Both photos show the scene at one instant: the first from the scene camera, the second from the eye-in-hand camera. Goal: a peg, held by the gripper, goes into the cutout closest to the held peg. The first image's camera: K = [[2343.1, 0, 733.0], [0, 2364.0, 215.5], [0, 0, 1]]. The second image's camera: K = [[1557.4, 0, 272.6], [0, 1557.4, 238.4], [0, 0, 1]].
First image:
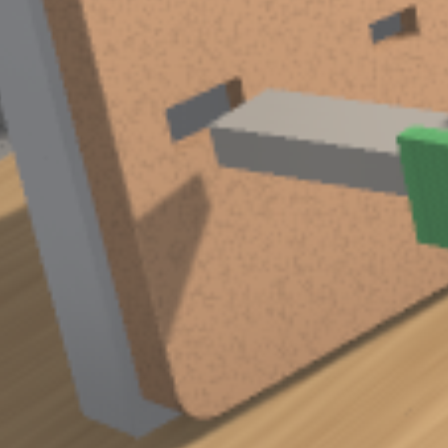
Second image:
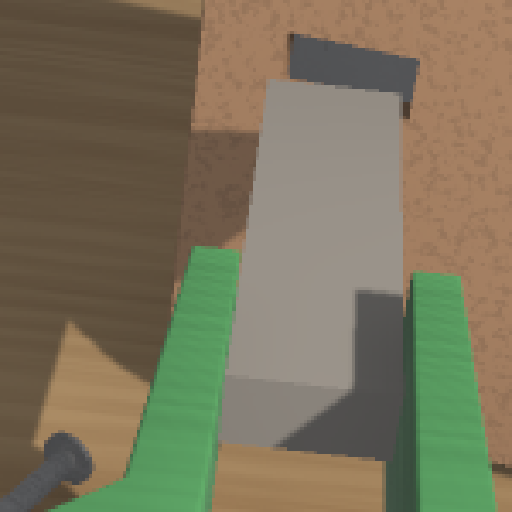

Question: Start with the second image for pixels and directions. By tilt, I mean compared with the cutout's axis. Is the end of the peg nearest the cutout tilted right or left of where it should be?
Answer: left
